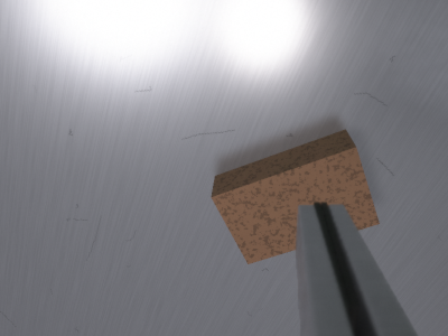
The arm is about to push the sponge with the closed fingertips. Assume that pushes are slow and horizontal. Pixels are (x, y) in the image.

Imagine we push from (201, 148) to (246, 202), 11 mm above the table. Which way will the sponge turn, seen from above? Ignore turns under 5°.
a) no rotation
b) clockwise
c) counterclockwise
c
